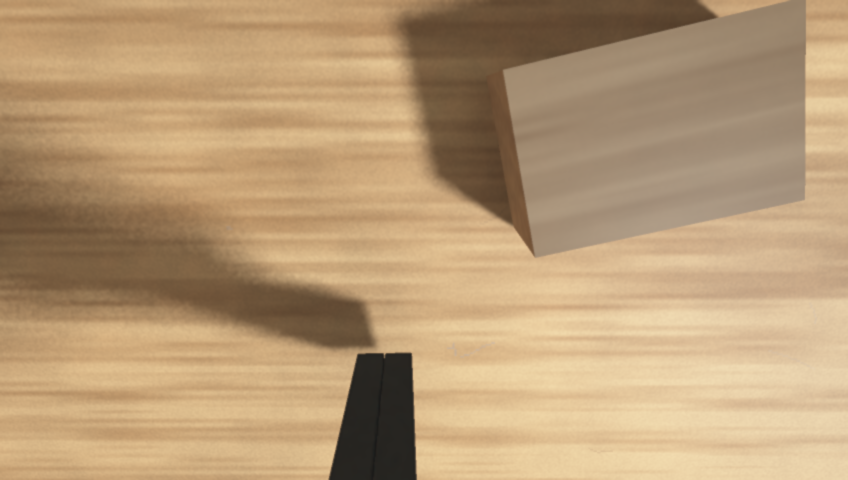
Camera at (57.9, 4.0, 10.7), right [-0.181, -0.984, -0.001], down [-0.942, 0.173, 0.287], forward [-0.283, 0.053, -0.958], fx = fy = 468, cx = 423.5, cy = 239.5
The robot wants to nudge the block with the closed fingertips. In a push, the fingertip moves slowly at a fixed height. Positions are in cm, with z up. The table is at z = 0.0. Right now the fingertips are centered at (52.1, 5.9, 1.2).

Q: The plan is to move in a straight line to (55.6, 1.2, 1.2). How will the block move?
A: It slides along with almost no turn.
